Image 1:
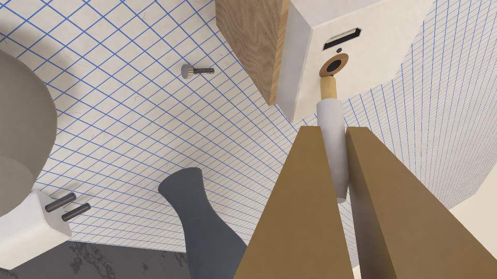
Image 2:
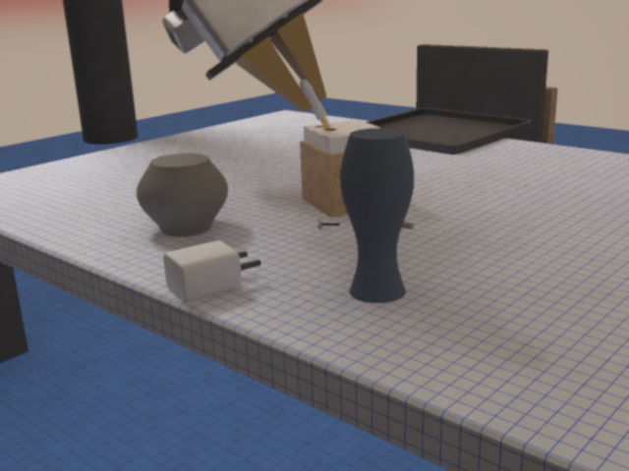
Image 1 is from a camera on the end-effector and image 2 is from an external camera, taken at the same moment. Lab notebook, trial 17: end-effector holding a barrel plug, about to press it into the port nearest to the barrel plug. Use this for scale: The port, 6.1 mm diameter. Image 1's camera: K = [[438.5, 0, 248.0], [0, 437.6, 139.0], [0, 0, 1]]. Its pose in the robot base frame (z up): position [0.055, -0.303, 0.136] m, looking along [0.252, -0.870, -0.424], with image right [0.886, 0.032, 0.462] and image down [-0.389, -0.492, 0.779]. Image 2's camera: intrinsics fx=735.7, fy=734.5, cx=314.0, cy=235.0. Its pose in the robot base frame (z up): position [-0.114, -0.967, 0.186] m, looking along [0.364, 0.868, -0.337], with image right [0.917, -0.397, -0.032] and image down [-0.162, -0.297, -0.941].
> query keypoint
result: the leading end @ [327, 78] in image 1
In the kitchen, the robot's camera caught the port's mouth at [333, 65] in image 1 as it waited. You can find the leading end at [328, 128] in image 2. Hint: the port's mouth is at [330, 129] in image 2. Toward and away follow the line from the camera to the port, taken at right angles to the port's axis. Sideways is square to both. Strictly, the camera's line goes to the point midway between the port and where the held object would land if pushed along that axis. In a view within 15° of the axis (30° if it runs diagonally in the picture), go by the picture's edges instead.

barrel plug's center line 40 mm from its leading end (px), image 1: [335, 184]
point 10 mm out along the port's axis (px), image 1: [349, 86]
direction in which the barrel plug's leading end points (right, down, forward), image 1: [0.02, -0.89, 0.45]
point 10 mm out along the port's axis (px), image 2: [329, 117]
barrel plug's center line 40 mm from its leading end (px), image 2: [305, 86]
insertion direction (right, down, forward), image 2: [0.03, 0.94, 0.34]
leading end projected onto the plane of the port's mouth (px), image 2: [328, 130]
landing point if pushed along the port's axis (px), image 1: [324, 74]
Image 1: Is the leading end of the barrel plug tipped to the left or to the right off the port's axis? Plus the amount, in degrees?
right, 26°
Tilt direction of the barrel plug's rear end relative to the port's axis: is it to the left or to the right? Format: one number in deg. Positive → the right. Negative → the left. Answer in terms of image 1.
-26
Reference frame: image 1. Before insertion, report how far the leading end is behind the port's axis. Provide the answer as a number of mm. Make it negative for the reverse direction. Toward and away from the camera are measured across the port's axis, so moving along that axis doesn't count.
1.0
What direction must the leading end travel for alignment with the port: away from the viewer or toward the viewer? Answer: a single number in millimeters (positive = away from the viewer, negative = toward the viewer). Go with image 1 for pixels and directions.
-1.0
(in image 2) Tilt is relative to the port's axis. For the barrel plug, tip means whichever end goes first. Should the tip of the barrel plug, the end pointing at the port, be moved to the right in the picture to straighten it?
No
